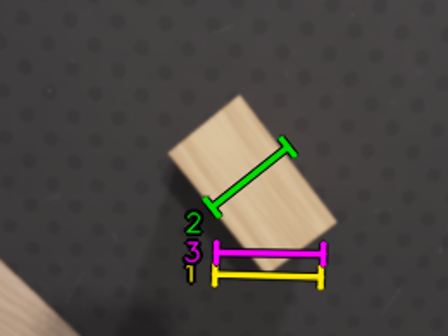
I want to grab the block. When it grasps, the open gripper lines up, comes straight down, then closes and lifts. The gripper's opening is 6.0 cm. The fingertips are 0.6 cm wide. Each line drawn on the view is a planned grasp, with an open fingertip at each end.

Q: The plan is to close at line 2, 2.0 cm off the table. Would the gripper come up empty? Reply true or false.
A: false
